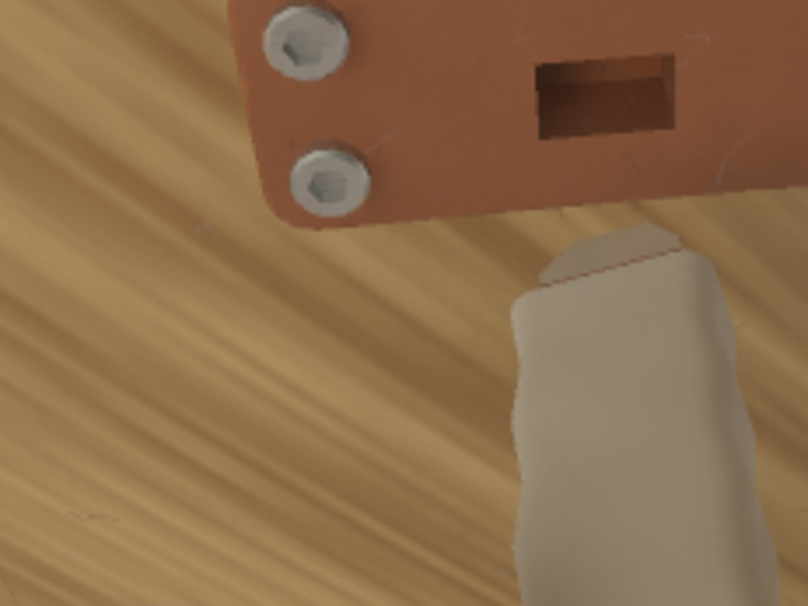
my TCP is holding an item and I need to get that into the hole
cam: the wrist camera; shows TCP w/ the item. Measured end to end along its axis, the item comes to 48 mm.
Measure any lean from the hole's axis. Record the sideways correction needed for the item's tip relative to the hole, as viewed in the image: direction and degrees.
Left, 3°
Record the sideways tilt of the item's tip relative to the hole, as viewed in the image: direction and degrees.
Right, 3°
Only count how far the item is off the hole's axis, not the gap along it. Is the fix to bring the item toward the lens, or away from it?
Toward the lens, 1.5 mm.
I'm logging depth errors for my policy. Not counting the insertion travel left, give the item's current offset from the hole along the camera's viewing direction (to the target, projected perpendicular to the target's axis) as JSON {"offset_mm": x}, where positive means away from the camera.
{"offset_mm": 1.5}
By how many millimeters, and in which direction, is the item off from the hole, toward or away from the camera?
1.5 mm away from the camera
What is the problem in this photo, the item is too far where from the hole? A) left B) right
A
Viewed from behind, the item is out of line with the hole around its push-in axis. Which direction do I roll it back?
Clockwise
